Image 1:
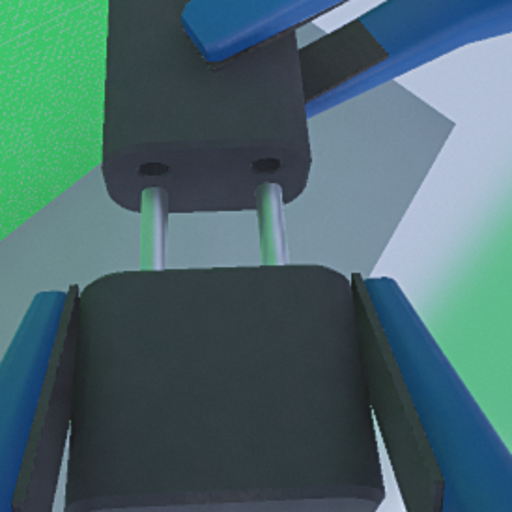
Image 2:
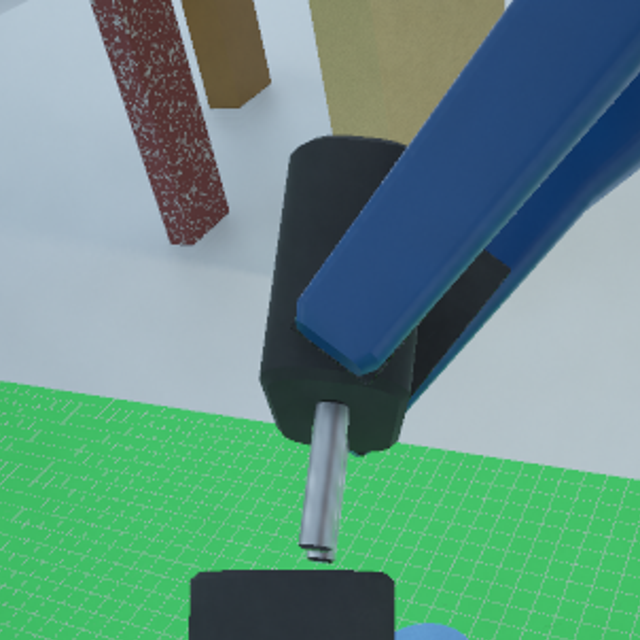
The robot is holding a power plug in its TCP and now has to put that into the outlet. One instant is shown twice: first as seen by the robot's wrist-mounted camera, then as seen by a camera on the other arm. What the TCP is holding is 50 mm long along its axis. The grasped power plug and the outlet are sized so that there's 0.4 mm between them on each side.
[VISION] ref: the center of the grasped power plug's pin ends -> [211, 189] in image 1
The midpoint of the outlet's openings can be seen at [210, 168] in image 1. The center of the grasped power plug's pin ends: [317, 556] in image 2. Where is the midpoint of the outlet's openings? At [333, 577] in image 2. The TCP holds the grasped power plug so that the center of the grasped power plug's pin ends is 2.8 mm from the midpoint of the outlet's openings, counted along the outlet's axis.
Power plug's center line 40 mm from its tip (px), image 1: [222, 438]
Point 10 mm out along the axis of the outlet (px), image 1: [212, 223]
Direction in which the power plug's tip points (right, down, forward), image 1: [-0.04, -0.77, 0.63]
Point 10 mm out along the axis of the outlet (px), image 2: [333, 504]
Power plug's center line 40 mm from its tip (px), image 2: [352, 276]
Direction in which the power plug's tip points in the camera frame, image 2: [-0.12, 0.98, -0.13]
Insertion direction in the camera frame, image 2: [0.00, 0.99, -0.13]
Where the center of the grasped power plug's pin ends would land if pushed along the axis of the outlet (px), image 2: [317, 577]
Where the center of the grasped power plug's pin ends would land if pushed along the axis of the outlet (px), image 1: [210, 174]

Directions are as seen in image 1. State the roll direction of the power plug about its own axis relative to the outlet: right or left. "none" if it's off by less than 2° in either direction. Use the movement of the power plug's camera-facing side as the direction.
none

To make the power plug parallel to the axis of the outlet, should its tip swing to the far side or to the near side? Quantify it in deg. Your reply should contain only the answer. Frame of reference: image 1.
Near side, 6.9°

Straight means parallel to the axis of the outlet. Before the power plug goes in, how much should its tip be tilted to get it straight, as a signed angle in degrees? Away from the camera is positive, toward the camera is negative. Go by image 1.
-6.9°

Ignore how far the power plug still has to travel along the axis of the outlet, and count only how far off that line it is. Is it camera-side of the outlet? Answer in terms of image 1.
No.

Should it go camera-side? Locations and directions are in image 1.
Yes.

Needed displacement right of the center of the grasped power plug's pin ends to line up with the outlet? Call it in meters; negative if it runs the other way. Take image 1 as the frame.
0.000

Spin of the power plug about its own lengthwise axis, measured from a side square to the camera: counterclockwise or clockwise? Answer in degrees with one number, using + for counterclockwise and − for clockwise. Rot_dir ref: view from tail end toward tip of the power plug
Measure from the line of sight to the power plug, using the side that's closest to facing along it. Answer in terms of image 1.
-1.0
